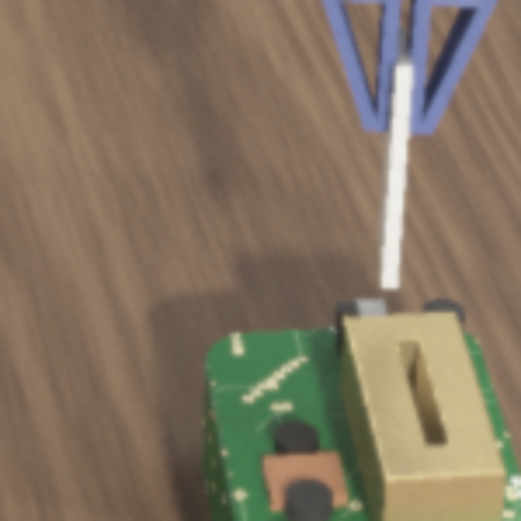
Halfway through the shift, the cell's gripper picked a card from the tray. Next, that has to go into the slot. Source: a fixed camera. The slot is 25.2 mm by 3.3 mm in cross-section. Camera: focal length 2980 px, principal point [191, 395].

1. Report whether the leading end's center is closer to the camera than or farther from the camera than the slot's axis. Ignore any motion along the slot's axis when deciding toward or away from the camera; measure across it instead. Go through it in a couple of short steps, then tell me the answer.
Leading end at [386, 263], slot at [422, 391]
Gap along the axis ≈ 12.6 mm
Pushed straight in, it lands at [382, 334]
Its miss has a component of 54.2 px farther from the camera
Scale that way ≈ 4.07 px/mm
Offset = 54.2 / 4.07 = 13.3 mm
So: farther

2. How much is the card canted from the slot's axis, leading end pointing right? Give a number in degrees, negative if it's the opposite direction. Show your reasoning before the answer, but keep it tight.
Leading end at [386, 263]
30 mm back along its center line: [400, 59]
If it were straight, that would be at [397, 84]
The difference has a component of 1.4 px right
At about 7.18 px/mm, that's 1.4 / 7.18 = 0.2 mm
Its top leans asin(0.2 / 30) = 0° that way
So: 0

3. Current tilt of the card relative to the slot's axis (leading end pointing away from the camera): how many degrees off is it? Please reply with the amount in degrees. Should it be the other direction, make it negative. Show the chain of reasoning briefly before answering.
If it were straight, the card would be seen about 56° from end-on
It's seen about 73° from end-on
Its top leans 73 - 56 = 17° farther from the camera, so its leading end points closer to the camera
So: -17

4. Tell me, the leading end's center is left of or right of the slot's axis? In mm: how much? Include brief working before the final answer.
Leading end at [386, 263], slot at [422, 391]
Gap along the axis ≈ 12.6 mm
Pushed straight in, it lands at [382, 334]
Its miss has a component of 43.4 px left
Scale that way ≈ 6.92 px/mm
Offset = 43.4 / 6.92 = 6.3 mm
So: left, 6.3 mm

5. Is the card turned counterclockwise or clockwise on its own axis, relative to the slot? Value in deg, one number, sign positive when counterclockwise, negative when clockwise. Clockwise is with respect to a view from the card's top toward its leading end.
-9
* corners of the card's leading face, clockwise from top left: [377, 239], [391, 239], [396, 288], [381, 288]
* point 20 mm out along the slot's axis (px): [430, 276]
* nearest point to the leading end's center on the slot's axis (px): [427, 319]
